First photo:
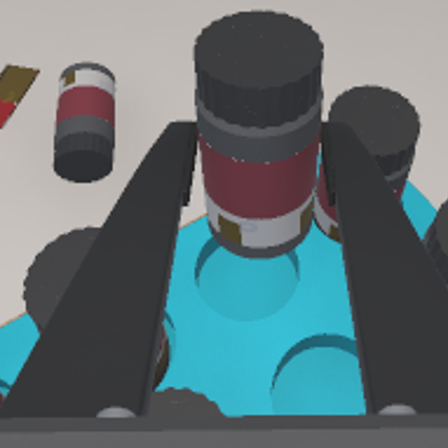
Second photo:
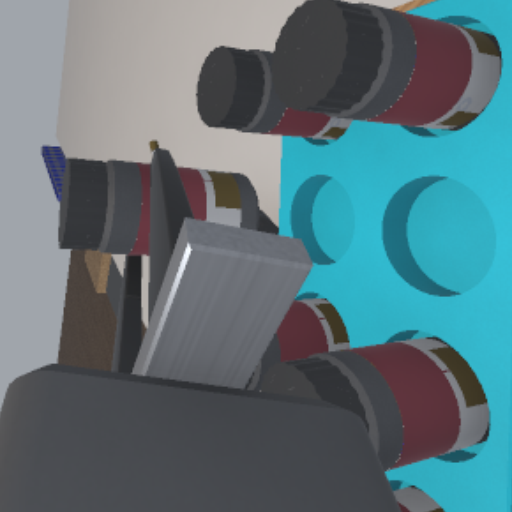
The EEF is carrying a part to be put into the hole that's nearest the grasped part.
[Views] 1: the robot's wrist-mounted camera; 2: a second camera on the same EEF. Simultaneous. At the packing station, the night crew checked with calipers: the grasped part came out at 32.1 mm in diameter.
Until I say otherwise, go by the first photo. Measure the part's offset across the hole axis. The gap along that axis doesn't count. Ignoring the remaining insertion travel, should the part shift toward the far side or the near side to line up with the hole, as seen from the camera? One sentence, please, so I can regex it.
It should shift toward the far side.
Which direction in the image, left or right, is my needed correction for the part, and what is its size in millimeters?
Left, 4.6 mm
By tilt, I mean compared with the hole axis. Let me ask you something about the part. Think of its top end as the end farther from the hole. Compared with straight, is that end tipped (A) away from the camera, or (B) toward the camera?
A
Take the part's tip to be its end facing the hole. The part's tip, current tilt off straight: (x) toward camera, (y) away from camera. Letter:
x
